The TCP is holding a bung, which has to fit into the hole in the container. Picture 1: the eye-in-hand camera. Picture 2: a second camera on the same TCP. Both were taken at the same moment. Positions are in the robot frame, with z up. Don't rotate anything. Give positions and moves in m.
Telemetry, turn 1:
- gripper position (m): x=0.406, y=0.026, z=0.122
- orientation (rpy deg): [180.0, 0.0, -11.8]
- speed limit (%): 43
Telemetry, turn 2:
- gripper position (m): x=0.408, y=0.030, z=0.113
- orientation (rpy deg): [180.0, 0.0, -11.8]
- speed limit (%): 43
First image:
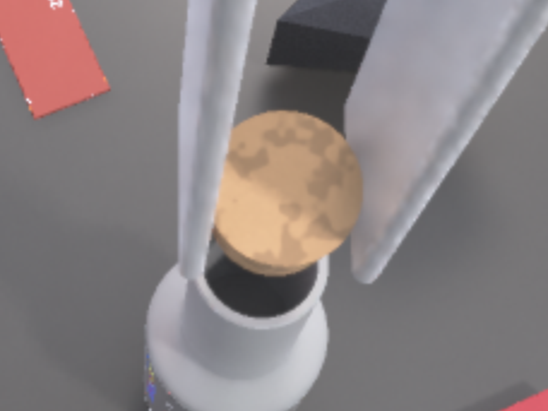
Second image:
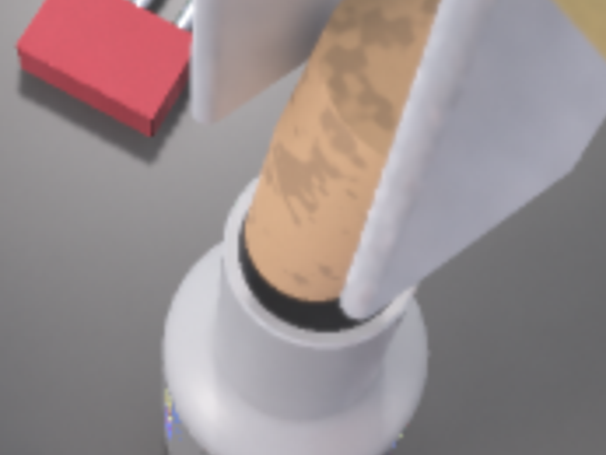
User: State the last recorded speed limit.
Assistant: 43%

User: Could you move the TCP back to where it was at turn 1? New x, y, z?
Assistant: x=0.406, y=0.026, z=0.122
